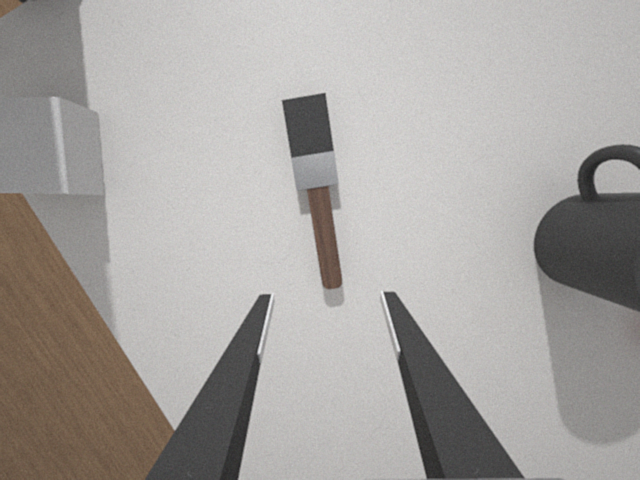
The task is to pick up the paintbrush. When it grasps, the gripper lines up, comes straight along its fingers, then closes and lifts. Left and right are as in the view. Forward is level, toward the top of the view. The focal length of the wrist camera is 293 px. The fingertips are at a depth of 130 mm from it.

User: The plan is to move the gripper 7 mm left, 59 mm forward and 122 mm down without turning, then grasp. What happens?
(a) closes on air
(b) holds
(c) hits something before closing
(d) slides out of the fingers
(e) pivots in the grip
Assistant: b

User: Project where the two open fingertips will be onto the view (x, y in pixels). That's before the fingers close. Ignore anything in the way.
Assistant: [289, 179] and [346, 178]
